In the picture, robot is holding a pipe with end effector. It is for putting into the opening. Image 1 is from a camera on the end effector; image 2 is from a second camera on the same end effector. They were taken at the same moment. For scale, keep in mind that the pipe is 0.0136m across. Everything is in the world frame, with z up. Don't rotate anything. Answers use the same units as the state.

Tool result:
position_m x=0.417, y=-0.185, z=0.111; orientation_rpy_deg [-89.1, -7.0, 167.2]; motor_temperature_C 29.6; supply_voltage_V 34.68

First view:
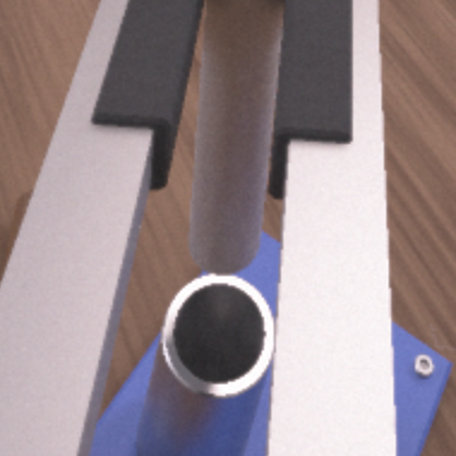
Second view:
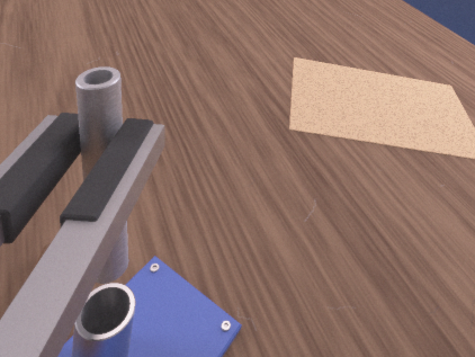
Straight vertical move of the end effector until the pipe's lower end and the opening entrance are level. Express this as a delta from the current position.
x=0.000, y=0.000, z=-0.015
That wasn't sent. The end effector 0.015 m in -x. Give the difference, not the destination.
x=-0.015, y=0.000, z=0.000
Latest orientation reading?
[-89.1, -7.0, 167.2]
